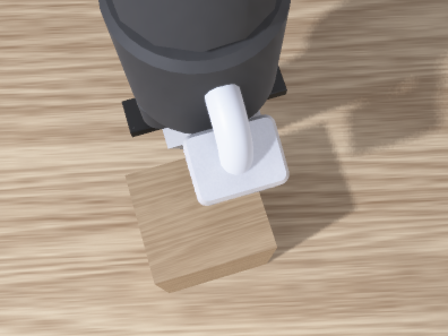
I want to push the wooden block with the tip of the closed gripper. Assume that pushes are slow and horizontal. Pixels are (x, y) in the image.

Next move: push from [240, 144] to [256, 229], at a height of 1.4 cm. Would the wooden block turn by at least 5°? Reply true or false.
true
